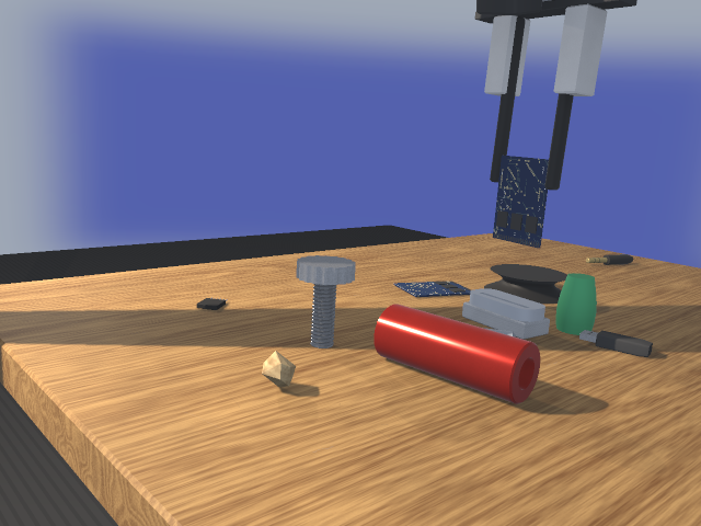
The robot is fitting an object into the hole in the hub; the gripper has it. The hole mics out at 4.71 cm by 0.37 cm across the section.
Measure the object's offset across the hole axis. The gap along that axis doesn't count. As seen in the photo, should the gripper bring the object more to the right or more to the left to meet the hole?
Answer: It should bring it more to the left.
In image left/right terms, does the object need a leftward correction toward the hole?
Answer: Yes
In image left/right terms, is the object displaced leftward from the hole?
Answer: No
